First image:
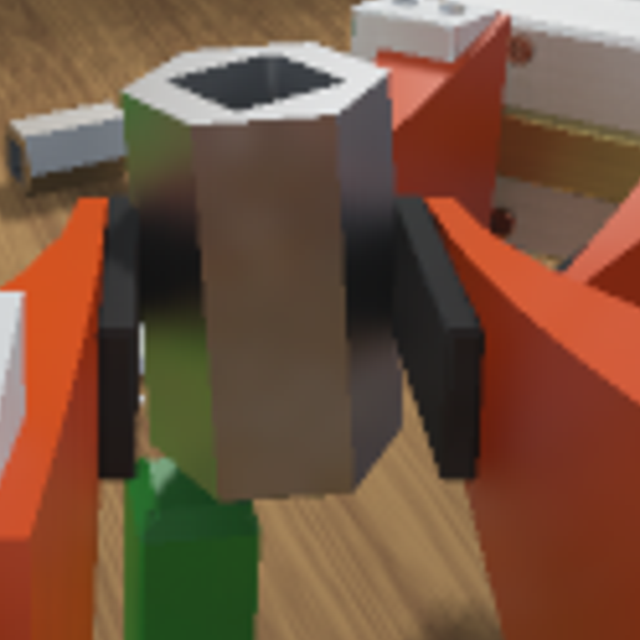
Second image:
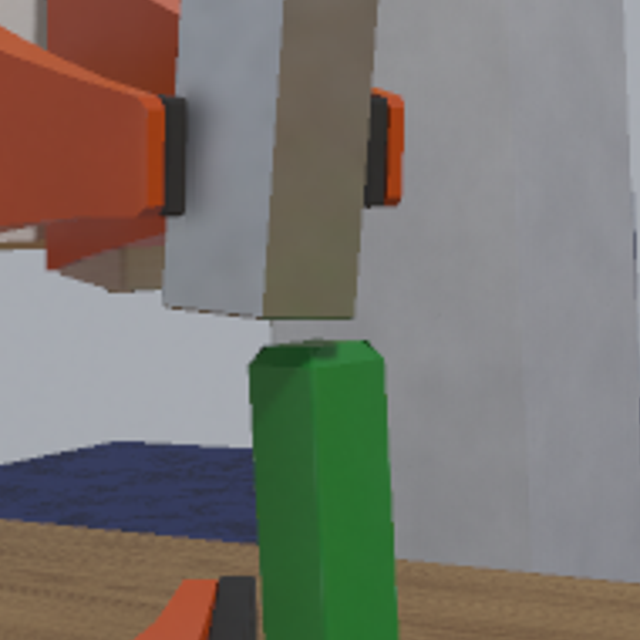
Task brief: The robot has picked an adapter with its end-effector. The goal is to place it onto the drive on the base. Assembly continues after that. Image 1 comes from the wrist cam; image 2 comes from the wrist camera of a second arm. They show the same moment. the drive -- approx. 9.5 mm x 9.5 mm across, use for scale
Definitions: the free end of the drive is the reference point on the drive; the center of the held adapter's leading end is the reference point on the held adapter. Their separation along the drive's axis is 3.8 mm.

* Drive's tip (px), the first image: (191, 481)
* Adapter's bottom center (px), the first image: (277, 438)
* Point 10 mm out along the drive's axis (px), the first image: (195, 371)
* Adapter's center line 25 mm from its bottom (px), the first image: (258, 133)
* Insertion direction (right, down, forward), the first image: [-0.02, 0.94, 0.34]
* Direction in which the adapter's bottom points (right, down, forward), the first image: [0.07, 0.96, 0.25]
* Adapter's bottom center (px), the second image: (255, 309)
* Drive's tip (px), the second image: (315, 343)
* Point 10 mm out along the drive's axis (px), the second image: (309, 236)
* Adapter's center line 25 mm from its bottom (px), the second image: (274, 32)
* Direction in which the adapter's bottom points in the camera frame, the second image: [-0.07, 0.99, 0.11]
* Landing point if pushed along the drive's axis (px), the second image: (258, 350)
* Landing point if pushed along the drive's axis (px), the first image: (275, 479)
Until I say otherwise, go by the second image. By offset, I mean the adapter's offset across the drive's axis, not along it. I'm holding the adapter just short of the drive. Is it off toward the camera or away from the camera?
It's off toward the camera.
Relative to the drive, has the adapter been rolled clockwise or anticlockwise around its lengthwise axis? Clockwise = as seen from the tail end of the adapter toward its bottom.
Anticlockwise
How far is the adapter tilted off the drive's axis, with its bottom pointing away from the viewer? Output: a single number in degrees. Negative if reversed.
1
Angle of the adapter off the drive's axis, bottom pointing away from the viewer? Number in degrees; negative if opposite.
1
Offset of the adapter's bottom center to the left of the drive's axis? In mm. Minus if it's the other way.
5
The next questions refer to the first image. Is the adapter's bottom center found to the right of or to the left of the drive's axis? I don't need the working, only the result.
Right
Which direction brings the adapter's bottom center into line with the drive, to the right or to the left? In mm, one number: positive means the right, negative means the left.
-7
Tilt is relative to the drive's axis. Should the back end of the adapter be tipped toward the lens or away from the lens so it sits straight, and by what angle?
Toward the lens, 5°
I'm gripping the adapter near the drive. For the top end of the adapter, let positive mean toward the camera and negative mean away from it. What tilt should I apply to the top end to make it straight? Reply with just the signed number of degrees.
5
